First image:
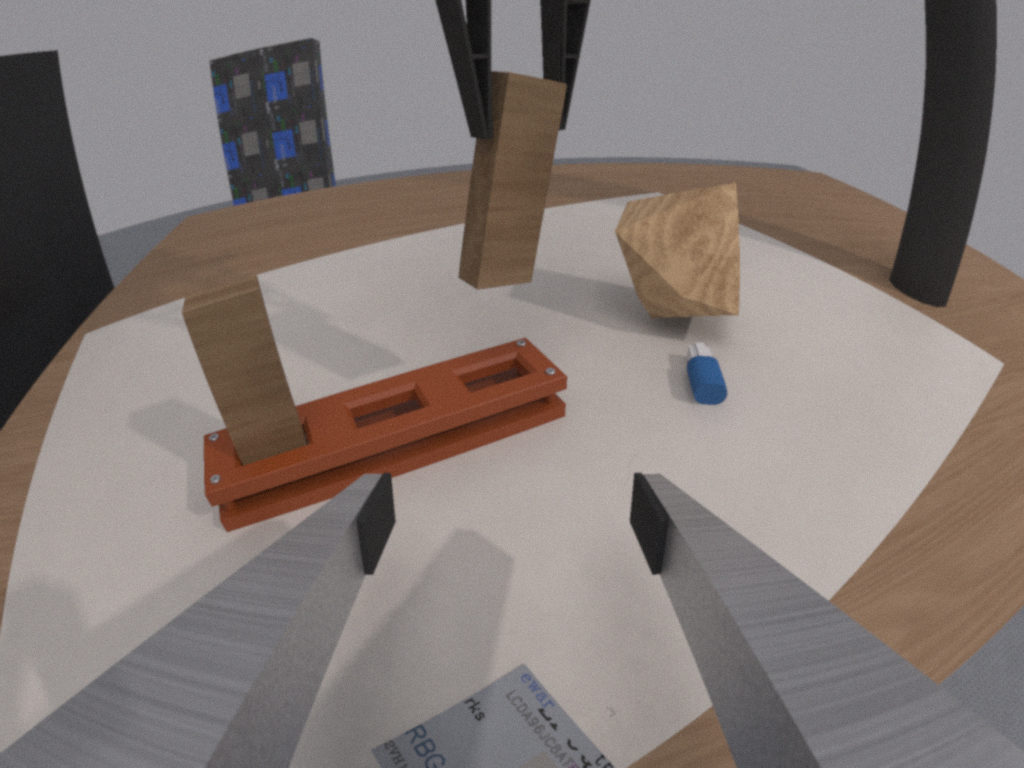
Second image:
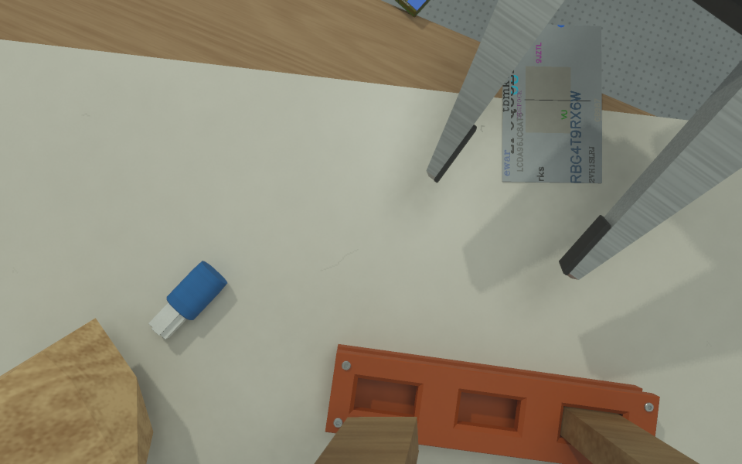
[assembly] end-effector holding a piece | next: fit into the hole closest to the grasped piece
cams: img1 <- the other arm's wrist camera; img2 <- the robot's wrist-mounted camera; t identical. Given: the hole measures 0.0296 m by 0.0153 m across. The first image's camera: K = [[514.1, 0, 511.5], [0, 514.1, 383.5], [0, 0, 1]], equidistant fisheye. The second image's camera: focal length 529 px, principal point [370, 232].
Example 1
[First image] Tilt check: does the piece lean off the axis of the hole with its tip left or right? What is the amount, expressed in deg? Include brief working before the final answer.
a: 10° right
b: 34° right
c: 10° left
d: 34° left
Tip at [495, 280]
50 mm back along its center line: [513, 160]
If it were straight, that would be at [491, 160]
The difference has a component of 23.1 px right
At about 2.67 px/mm, that's 23.1 / 2.67 = 8.7 mm
Its back end leans asin(8.7 / 50) = 10° that way, so its tip points left
=> c

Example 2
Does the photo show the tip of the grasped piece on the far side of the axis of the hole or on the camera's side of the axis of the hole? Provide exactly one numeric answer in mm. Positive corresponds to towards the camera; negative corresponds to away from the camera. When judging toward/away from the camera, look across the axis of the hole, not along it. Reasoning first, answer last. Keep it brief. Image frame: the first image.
The first image: tip at [495, 280], hole at [494, 371]
The second image: tip at [382, 434], hole at [386, 399]
Let g be the gap along the axis, d the offset away from the first image's camera, and s the offset to the right in the first image
s ≈ 2.1 mm
In the first image it looks 37.2 mm out along the axis: 0.82 g + 0.57 d = 37.2
In the second image it looks -4.3 mm across the axis (right is positive): -0.71 d - 0.7 s = -4.3
Solving: g = 42.6 mm, d = 4.0 mm
=> -4.0

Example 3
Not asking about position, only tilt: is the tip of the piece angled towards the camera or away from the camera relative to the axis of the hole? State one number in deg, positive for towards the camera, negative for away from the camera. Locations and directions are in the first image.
4

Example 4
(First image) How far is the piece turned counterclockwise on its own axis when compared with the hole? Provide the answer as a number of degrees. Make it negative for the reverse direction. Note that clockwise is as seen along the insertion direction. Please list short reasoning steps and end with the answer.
Across its tip, its midline runs from [467, 284] to [521, 277]
Matched to the hole, that would run from [464, 281] to [524, 279]
So it's rolled about 11° counterclockwise
=> 11
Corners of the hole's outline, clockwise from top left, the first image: [457, 371], [515, 354], [531, 370], [470, 389]
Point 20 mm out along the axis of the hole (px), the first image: [492, 332]
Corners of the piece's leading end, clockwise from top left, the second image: [347, 416], [417, 416], [418, 451], [349, 451]
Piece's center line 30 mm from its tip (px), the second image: [371, 460]
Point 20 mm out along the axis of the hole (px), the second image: [389, 411]
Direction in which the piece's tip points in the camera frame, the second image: [0.16, 0.07, 0.99]
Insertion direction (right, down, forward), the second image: [-0.03, 0.04, 1.00]
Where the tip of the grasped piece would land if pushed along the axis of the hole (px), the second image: [378, 403]
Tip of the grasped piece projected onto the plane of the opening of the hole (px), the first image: [498, 366]
